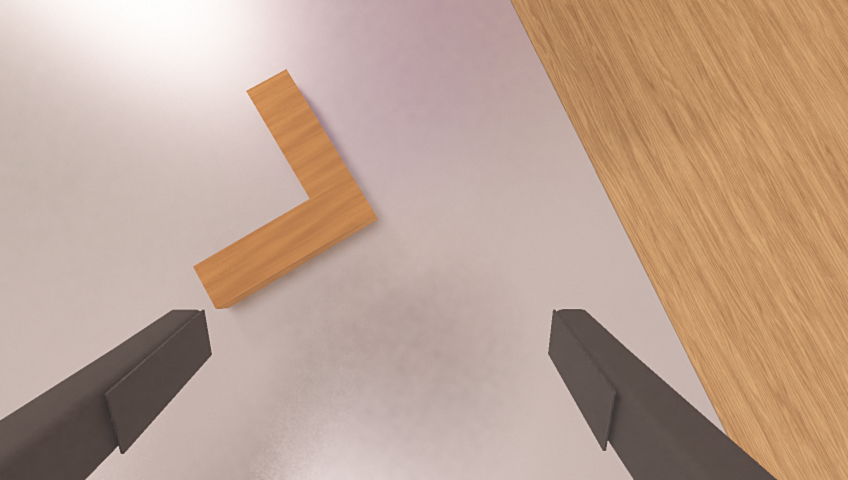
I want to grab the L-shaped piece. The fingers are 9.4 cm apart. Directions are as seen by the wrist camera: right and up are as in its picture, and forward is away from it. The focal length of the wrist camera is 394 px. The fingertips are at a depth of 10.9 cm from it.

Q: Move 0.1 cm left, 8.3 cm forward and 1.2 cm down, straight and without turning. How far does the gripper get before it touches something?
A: All the way
